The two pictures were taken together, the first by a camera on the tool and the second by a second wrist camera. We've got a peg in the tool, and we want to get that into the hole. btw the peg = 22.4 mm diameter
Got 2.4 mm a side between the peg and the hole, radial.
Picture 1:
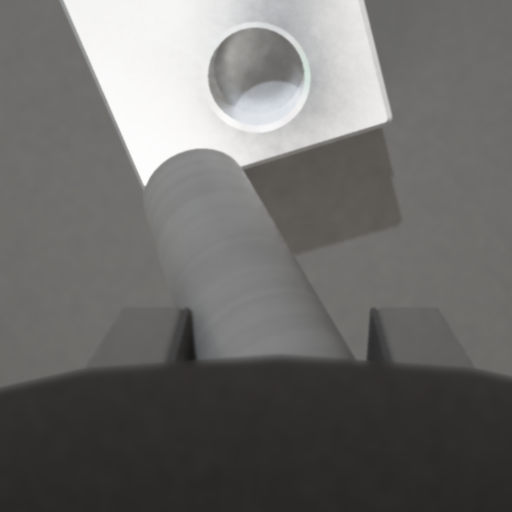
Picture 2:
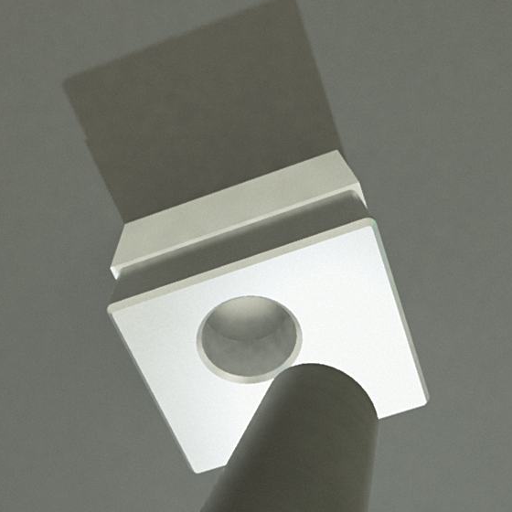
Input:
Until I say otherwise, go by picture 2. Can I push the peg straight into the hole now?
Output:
Not yet. Tilt the peg's tail end 19° right and 17° away from the camera, pivoting on its tip. Move the peg 13.0 mm left and 15.4 mm away from the camera. Then guide it straight in.
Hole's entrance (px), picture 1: (256, 79)
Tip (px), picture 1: (196, 194)
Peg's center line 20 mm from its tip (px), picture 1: (222, 252)
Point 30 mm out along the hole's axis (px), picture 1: (250, 100)
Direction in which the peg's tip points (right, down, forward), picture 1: [-0.35, -0.56, 0.75]
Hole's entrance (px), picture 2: (249, 341)
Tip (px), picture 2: (319, 418)
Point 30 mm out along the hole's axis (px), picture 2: (257, 426)
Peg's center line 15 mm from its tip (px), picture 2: (303, 467)
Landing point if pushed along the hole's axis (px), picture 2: (288, 287)
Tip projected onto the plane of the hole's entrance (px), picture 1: (218, 138)

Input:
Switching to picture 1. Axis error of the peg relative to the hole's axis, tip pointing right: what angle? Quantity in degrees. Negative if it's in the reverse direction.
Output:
-21

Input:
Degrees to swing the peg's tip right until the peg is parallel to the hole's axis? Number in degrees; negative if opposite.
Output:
21
